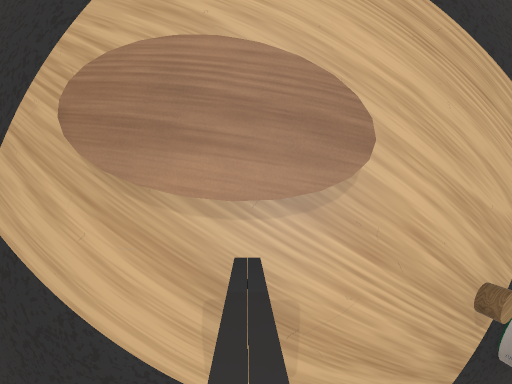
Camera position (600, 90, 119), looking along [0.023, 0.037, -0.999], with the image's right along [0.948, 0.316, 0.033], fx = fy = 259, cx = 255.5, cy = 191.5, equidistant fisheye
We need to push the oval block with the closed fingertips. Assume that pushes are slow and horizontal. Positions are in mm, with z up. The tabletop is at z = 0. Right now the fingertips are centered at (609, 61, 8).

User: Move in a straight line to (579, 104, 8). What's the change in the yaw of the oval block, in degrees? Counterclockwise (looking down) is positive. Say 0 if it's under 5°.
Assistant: 0

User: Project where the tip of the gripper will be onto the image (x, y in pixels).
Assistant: (212, 151)
